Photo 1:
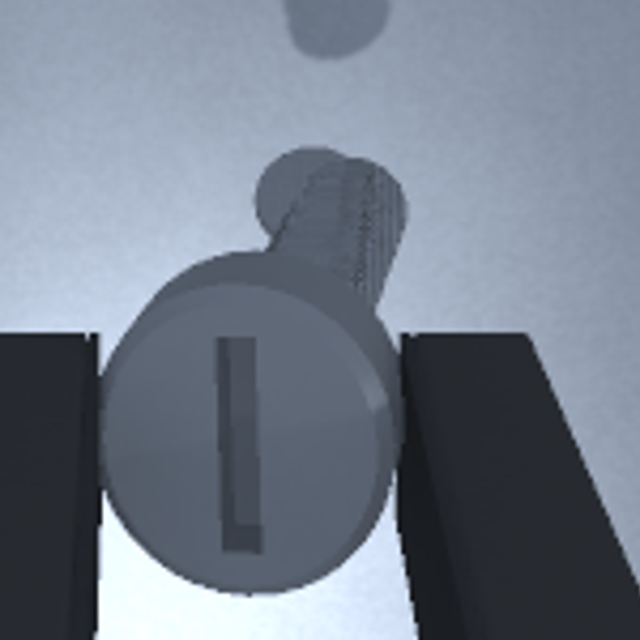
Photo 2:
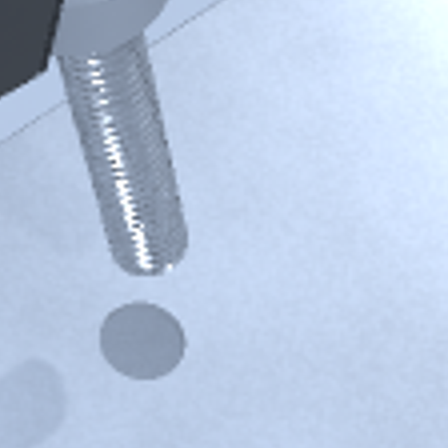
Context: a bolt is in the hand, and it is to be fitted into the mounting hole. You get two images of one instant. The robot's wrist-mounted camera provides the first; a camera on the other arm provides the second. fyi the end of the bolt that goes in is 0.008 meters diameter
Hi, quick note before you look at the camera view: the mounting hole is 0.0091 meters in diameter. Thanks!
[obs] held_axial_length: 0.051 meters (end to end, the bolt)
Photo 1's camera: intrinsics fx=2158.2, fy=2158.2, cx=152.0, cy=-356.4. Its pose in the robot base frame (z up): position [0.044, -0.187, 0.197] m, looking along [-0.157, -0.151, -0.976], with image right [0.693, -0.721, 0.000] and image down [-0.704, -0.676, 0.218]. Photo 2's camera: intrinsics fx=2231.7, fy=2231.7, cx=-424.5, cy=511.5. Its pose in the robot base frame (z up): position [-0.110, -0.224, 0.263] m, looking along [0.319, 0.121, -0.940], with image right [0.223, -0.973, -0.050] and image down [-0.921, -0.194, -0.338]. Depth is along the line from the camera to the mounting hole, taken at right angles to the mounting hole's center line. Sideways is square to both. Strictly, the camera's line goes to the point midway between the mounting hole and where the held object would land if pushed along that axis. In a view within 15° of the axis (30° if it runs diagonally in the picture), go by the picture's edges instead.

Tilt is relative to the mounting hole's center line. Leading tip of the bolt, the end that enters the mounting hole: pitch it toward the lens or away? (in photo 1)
Toward the lens

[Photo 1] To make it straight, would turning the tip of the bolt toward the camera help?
Yes

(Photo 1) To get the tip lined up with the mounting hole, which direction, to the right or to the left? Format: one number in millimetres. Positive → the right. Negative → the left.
-2.9

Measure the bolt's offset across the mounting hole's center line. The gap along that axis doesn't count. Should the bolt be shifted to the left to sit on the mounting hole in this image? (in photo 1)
Yes

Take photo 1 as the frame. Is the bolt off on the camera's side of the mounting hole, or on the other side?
the camera's side

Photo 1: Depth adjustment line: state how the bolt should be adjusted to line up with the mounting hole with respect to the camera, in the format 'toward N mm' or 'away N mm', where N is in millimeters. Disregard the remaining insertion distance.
away 4.8 mm

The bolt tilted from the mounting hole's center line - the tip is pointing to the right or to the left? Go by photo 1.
right
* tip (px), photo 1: (353, 209)
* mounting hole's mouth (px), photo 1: (312, 200)
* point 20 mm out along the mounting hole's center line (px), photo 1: (333, 336)
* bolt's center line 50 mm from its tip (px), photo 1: (242, 437)
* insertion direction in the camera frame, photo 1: [0.00, -0.22, 0.98]
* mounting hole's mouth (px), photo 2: (142, 340)
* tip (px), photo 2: (149, 245)
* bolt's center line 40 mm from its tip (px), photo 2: (90, 8)
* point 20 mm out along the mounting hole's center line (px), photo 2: (180, 257)
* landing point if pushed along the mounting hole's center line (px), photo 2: (128, 294)
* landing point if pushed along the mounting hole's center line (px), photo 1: (339, 138)
